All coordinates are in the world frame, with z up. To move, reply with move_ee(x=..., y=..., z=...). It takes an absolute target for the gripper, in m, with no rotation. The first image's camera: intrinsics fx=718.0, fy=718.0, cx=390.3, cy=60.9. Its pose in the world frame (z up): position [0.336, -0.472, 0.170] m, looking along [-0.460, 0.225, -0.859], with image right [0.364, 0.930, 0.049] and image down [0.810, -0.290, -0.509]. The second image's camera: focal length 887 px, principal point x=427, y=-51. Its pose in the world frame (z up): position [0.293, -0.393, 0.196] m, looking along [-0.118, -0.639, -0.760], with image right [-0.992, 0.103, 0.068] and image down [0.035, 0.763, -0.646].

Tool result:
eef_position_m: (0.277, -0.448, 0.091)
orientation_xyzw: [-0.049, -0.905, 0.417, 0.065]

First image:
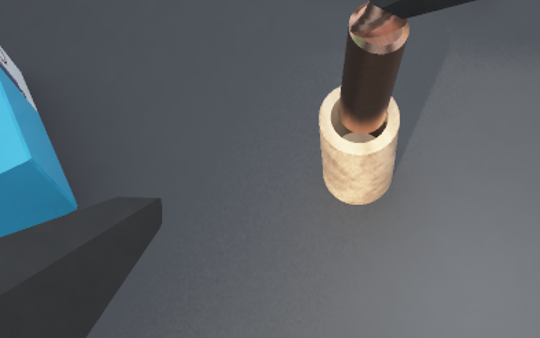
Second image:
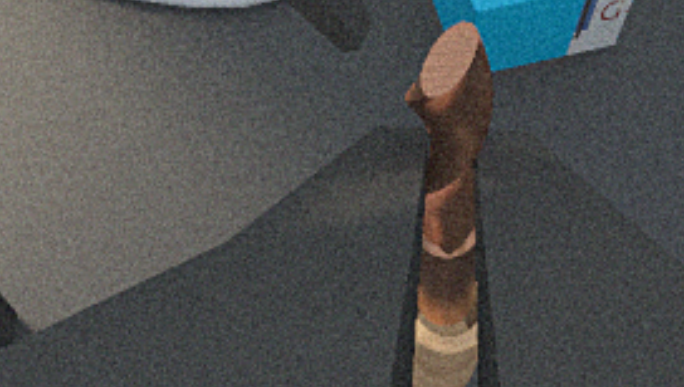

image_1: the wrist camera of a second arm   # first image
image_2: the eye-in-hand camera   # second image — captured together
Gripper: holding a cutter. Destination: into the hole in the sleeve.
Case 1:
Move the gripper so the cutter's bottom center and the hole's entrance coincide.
move_ee(x=0.276, y=-0.448, z=0.088)
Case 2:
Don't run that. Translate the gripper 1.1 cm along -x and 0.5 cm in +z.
move_ee(x=0.266, y=-0.448, z=0.096)
